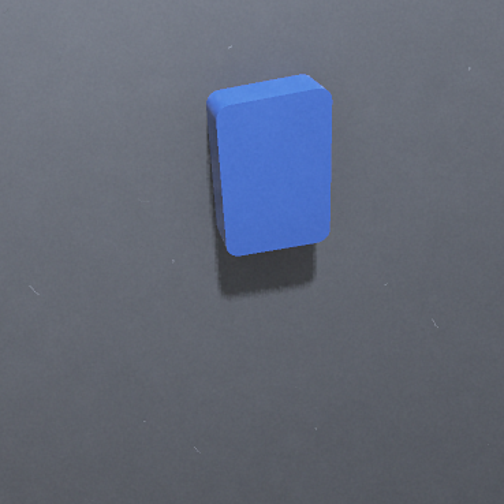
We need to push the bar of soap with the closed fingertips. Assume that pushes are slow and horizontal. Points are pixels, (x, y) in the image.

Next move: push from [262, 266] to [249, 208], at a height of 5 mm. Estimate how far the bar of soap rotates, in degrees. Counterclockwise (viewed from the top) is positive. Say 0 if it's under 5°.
-11
